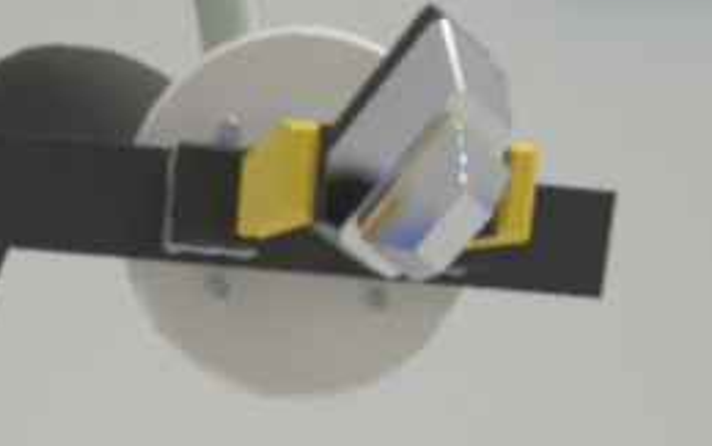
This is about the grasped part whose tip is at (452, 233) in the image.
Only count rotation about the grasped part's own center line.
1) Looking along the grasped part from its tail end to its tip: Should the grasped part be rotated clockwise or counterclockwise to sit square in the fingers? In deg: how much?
Clockwise, 31 degrees
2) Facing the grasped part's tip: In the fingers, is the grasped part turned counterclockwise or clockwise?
Clockwise
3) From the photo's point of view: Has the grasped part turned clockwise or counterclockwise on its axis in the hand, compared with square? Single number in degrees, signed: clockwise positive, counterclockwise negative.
31
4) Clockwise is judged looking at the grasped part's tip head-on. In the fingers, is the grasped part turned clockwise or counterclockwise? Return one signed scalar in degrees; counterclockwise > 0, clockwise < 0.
-31
